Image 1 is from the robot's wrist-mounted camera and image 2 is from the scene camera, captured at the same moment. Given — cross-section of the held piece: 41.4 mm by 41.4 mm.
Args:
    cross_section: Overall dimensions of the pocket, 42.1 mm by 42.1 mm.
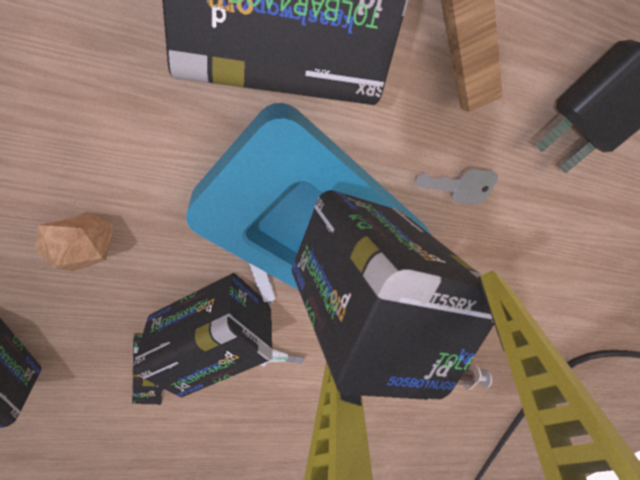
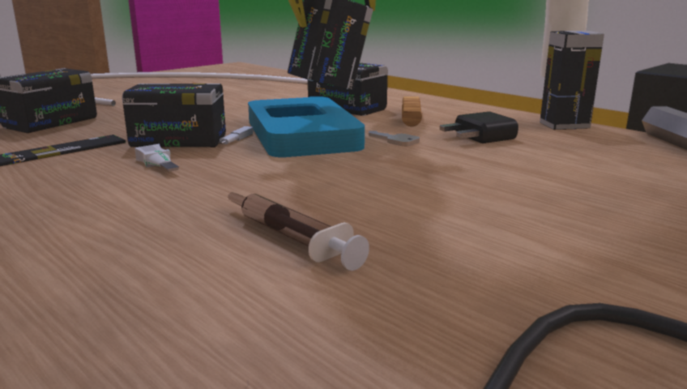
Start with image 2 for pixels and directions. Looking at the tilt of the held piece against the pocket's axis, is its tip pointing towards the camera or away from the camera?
Towards

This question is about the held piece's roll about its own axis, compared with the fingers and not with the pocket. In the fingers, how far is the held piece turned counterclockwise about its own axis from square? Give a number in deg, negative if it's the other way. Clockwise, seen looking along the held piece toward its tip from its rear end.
22

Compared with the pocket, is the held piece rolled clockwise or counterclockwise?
Counterclockwise

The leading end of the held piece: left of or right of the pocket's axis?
Right

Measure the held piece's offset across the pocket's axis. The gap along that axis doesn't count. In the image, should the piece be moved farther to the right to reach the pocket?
No

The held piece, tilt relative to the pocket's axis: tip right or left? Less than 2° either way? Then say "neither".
Left
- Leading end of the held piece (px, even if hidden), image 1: (348, 243)
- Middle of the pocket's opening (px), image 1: (302, 232)
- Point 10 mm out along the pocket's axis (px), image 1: (304, 246)
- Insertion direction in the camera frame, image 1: [-0.12, -0.65, 0.75]
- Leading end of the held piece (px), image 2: (319, 81)
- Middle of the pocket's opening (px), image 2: (294, 110)
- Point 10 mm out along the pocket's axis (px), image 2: (293, 97)
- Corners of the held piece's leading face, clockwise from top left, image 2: (285, 72), (325, 81), (353, 90), (313, 81)
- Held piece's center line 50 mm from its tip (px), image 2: (335, 18)
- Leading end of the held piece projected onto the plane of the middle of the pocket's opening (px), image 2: (320, 109)
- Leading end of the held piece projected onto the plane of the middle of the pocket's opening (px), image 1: (339, 212)
